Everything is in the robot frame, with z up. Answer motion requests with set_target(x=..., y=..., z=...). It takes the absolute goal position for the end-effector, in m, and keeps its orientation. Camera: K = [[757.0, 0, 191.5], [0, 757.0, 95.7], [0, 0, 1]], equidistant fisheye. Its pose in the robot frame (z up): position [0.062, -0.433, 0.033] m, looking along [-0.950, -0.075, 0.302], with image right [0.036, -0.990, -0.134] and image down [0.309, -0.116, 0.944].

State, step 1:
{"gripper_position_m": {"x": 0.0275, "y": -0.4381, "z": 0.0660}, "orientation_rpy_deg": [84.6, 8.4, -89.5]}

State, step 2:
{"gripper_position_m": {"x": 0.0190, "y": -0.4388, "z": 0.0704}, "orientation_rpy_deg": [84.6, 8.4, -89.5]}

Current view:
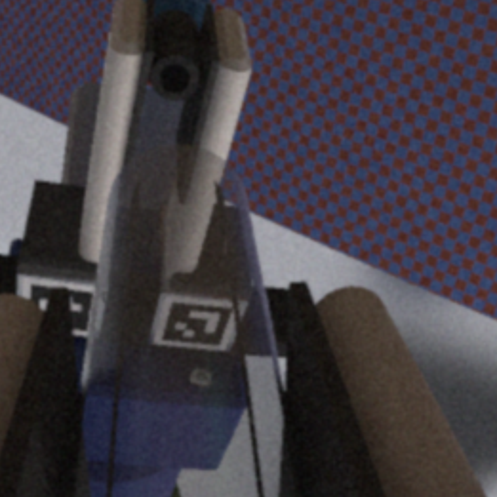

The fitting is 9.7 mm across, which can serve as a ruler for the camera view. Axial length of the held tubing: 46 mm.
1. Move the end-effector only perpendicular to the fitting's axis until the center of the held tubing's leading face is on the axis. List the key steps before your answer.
Now at {"x": 0.0190, "y": -0.4388, "z": 0.0704}
Move by {"x": 0.0000, "y": 0.0000, "z": -0.0001}
x: 0.0190 + 0.0000 = 0.0190
y: -0.4388 + 0.0000 = -0.4388
z: 0.0704 - 0.0001 = 0.0703
Final answer: set_target(x=0.0190, y=-0.4388, z=0.0703)
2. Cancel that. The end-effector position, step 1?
{"x": 0.0275, "y": -0.4381, "z": 0.0660}
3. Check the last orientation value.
[84.6, 8.4, -89.5]
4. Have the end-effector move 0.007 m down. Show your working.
Now at {"x": 0.0190, "y": -0.4388, "z": 0.0704}
Move by {"x": 0.0000, "y": 0.0000, "z": -0.0070}
x: 0.0190 + 0.0000 = 0.0190
y: -0.4388 + 0.0000 = -0.4388
z: 0.0704 - 0.0070 = 0.0634
Final answer: set_target(x=0.0190, y=-0.4388, z=0.0634)
